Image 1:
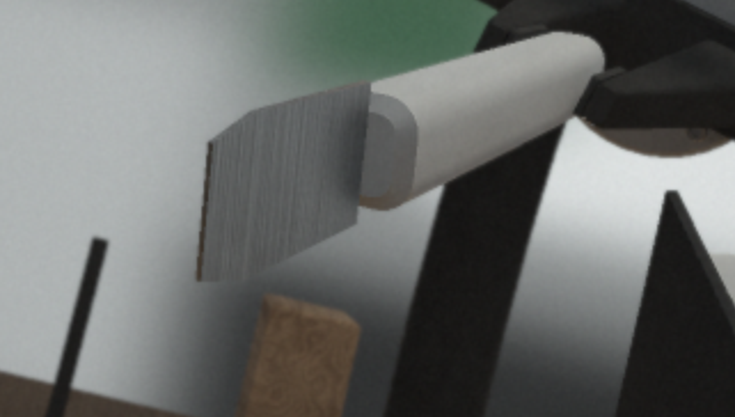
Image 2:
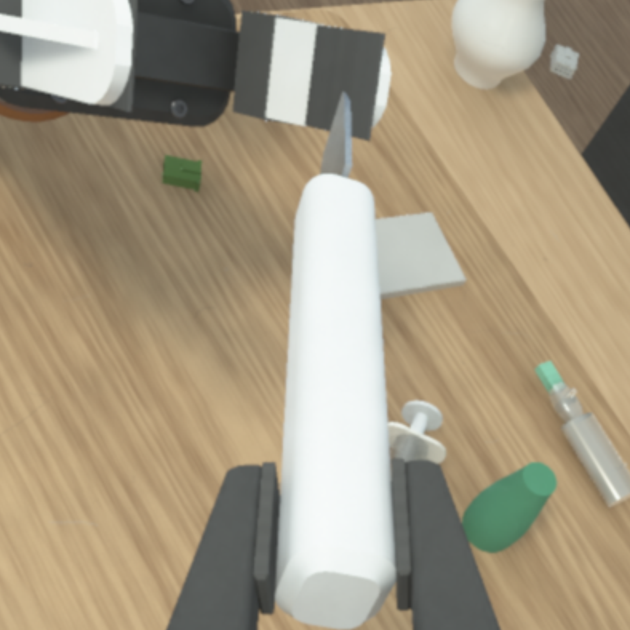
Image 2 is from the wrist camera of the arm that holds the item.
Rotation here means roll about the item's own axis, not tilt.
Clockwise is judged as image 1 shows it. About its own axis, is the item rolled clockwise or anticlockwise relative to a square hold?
Anticlockwise
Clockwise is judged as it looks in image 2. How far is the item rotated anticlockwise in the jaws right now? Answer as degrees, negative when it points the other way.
-20
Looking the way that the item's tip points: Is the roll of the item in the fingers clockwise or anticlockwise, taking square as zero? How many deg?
Clockwise, 20 deg
